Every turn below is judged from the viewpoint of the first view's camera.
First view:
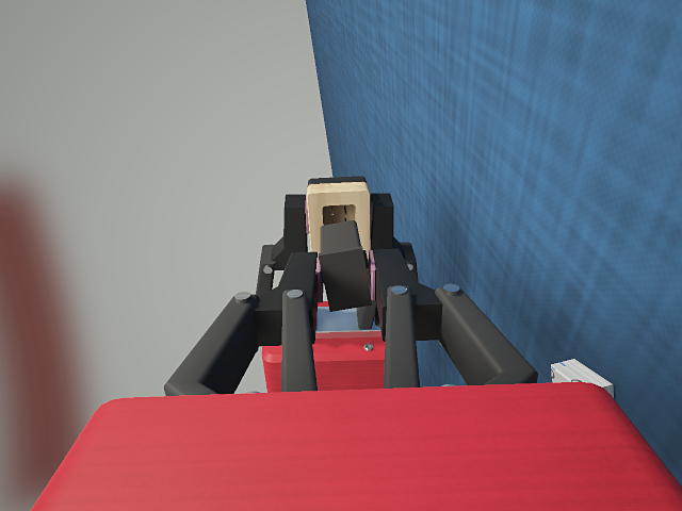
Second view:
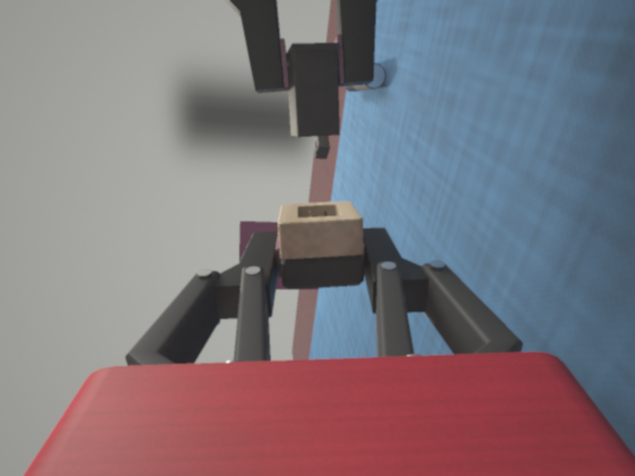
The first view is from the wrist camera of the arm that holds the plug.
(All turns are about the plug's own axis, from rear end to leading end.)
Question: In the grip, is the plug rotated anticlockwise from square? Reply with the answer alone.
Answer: Yes

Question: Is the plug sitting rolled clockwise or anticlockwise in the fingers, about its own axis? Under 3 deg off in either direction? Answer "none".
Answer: Anticlockwise
